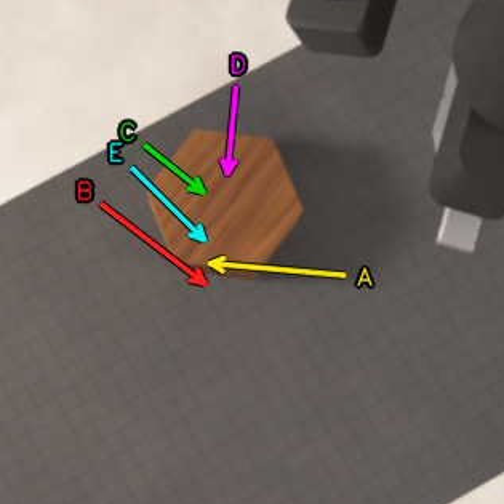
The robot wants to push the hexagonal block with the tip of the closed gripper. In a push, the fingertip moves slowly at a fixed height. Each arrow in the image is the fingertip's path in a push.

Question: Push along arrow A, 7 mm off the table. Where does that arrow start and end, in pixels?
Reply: From (343, 275) to (210, 263)

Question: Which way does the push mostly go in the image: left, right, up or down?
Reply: left

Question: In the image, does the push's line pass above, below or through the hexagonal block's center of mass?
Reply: Below it

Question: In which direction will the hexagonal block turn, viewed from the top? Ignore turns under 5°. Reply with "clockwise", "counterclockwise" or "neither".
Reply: clockwise
